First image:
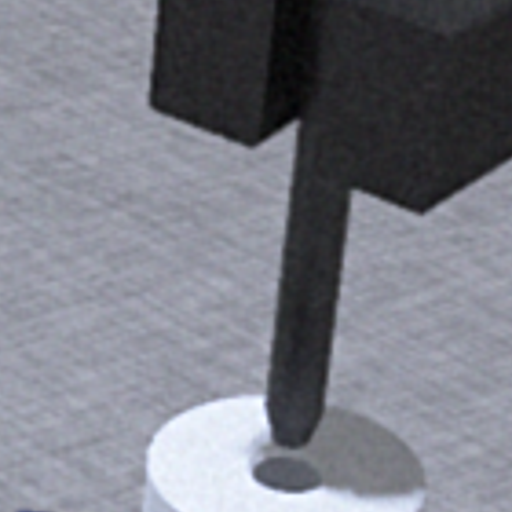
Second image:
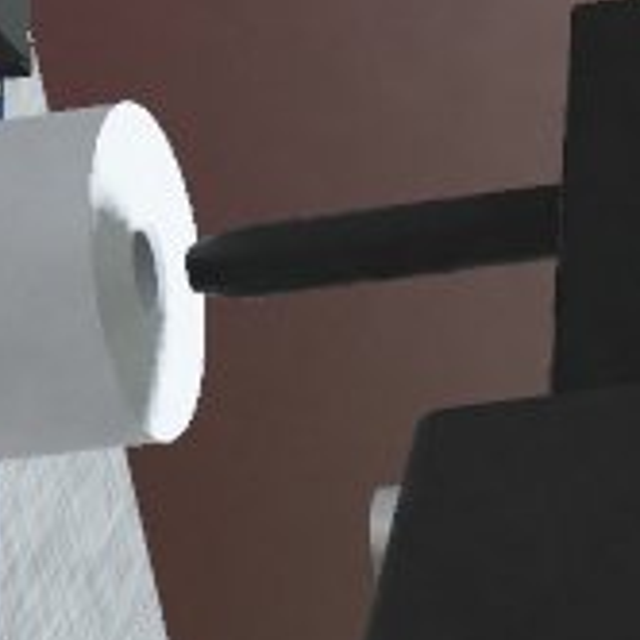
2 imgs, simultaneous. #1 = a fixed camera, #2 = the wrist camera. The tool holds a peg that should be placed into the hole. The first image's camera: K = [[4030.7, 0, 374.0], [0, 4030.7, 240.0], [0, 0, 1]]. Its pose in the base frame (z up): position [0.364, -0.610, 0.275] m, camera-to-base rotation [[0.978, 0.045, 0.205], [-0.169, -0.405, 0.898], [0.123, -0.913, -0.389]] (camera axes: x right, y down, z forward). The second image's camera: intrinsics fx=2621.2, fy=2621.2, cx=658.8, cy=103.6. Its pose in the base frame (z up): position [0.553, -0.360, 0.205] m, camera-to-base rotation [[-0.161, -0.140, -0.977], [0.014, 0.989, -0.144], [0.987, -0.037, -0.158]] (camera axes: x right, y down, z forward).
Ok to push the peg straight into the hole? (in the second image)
Yes. It's lined up and straight, so guide it straight in.
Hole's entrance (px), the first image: (287, 470)
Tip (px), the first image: (290, 438)
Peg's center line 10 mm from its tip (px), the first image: (306, 310)
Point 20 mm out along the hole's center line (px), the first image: (319, 212)
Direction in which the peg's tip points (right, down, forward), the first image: [-0.11, 0.87, 0.49]
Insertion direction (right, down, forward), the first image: [-0.11, 0.87, 0.49]
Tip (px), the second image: (193, 269)
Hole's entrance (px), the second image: (150, 270)
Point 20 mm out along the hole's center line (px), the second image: (502, 223)
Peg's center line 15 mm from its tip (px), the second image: (456, 234)
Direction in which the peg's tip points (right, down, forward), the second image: [-0.98, 0.14, 0.12]
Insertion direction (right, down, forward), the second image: [-0.98, 0.14, 0.12]
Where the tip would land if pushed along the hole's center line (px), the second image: (150, 275)
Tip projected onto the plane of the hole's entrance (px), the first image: (286, 468)
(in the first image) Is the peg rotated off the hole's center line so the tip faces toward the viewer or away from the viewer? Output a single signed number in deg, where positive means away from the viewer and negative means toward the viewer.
0.0
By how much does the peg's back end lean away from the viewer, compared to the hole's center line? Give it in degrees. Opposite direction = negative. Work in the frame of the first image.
0.0
